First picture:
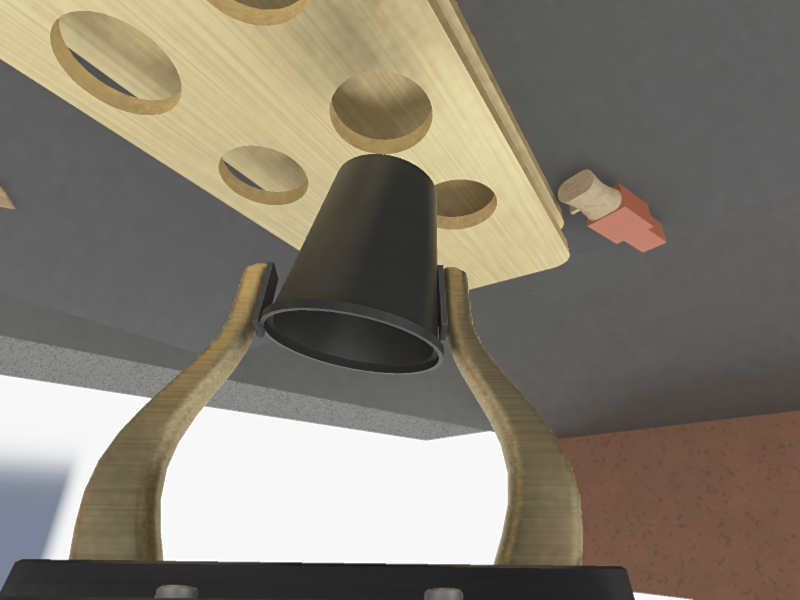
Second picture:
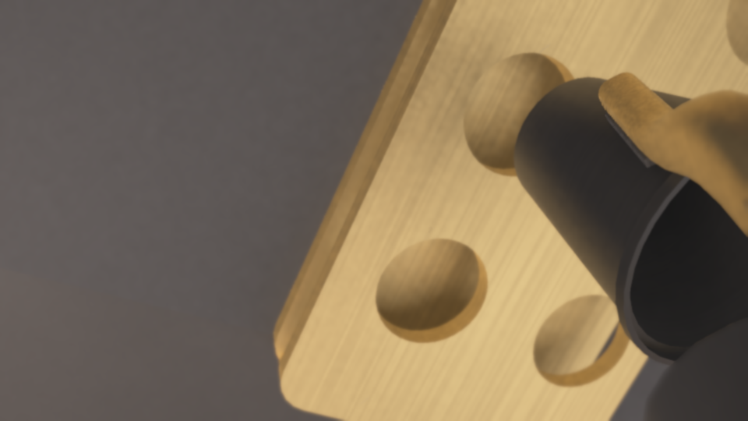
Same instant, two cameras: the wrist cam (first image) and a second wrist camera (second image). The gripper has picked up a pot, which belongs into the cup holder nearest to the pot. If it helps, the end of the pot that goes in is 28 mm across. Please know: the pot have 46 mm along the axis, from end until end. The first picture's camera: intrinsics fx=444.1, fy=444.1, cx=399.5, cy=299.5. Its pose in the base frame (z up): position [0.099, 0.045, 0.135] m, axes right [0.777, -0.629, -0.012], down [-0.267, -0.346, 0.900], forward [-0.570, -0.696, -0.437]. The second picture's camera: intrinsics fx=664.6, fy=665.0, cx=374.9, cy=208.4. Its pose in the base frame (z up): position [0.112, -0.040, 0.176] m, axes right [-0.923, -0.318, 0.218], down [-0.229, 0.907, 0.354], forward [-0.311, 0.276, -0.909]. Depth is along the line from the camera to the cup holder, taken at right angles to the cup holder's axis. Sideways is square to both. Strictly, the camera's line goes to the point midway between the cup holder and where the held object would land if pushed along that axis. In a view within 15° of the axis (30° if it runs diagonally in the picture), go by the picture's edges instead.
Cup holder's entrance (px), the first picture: [381, 116]
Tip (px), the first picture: [386, 190]
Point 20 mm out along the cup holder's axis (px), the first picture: [379, 166]
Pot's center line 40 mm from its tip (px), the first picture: [356, 323]
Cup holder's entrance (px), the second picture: [523, 116]
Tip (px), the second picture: [573, 142]
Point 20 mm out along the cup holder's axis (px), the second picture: [561, 137]
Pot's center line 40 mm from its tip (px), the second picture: [717, 234]
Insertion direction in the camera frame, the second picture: [-0.22, -0.35, 0.91]
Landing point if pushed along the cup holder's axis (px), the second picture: [515, 111]
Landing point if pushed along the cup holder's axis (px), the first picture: [388, 114]
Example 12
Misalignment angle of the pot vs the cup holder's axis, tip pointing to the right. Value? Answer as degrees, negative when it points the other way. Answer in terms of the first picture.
9
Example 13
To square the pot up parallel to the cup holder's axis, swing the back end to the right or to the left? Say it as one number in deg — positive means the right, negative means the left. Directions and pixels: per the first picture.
9
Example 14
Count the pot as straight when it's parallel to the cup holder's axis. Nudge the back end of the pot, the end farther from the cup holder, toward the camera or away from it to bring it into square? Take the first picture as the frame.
Toward the camera
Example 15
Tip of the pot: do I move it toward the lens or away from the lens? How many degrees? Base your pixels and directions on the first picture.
Away from the lens, 2°
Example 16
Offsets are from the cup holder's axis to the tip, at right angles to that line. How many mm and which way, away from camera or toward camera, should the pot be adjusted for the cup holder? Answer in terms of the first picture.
1.2 mm away from the camera.
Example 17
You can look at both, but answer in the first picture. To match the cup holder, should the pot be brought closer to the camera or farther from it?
Farther
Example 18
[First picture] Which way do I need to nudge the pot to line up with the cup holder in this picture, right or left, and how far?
Left, 2.3 mm
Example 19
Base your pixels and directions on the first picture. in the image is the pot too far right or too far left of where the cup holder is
too far right
